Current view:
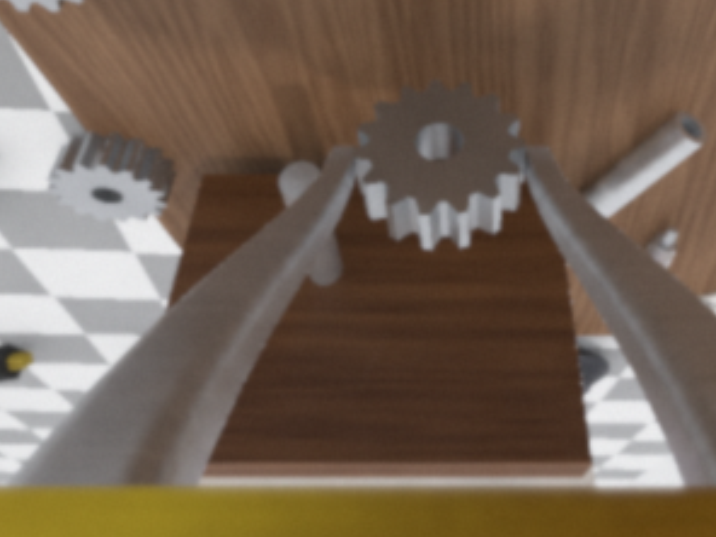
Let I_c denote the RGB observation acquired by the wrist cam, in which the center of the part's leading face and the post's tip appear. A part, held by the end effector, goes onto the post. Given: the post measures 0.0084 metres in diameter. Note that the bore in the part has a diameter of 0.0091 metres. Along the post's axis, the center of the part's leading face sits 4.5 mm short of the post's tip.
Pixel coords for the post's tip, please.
(299, 178)

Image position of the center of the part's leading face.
(441, 176)

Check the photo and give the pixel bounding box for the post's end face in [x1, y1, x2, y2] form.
[279, 161, 320, 197]

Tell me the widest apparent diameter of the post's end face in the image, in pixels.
42

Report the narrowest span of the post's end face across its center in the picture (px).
34

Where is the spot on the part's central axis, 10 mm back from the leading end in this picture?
(439, 144)

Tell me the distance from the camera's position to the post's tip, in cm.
14.5 cm

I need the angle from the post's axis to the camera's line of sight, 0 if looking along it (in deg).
33

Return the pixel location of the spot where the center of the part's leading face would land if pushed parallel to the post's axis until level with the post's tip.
(441, 188)

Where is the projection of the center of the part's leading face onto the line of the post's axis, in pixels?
(296, 167)

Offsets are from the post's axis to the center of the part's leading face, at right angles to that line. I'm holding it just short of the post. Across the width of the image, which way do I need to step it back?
To the left.

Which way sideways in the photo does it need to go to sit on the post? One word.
left

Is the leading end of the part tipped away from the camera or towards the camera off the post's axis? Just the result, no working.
Towards

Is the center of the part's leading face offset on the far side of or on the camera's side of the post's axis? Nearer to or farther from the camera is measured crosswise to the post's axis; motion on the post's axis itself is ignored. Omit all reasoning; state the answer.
Camera's side

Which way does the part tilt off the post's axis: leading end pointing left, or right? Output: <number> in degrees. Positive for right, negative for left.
1
